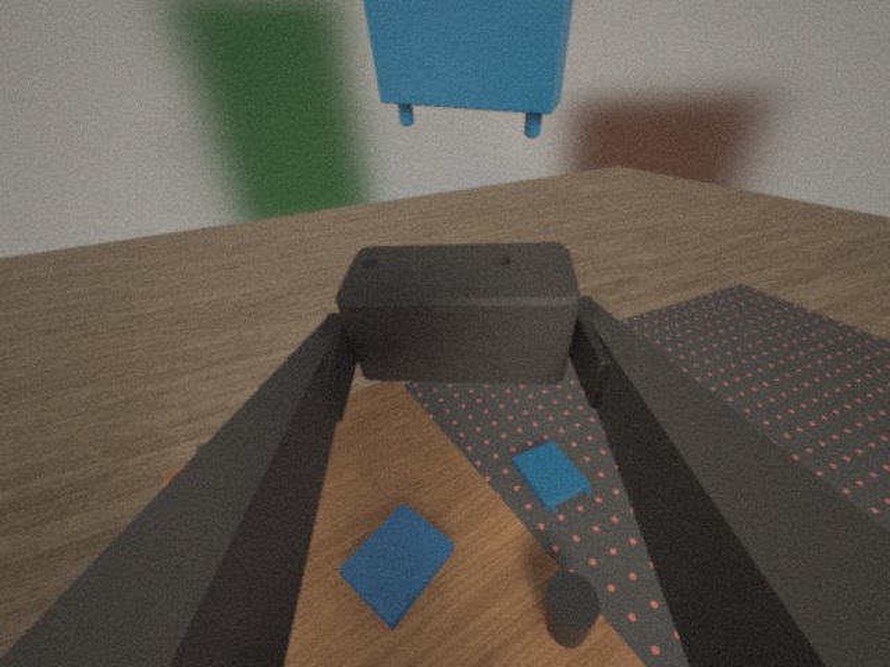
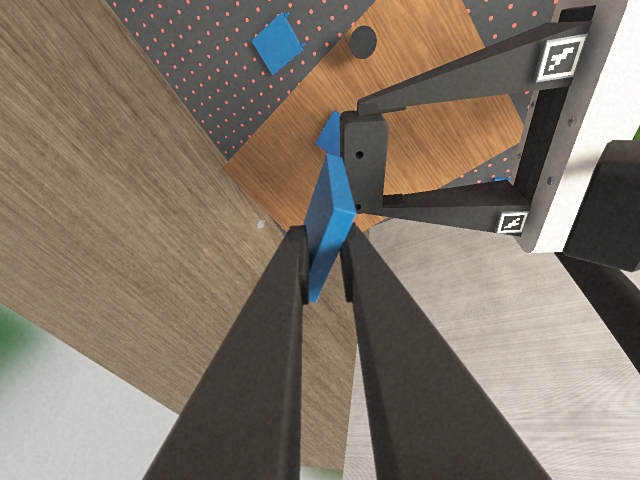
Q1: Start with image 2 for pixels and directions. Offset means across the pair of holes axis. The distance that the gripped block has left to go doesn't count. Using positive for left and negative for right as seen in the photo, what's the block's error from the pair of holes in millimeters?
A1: +24.1 mm

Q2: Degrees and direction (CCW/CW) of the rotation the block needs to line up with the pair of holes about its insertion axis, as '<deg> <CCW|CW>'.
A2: 21 CCW

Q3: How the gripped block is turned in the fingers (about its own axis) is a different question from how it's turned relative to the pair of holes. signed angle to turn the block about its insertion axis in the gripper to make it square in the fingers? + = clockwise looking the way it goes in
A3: -21°

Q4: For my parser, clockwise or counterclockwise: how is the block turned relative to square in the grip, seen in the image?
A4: clockwise

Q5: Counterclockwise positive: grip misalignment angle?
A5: -21°

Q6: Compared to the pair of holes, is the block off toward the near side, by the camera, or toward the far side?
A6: Toward the near side, 10.7 mm.

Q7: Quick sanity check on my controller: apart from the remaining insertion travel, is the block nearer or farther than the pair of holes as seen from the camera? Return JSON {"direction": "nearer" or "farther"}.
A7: {"direction": "nearer"}

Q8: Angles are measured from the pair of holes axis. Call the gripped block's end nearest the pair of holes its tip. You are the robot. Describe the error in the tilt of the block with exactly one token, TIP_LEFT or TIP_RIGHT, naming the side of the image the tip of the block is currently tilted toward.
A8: TIP_LEFT

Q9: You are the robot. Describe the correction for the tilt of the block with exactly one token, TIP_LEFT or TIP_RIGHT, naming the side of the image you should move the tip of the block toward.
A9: TIP_RIGHT

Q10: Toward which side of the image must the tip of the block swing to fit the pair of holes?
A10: Right
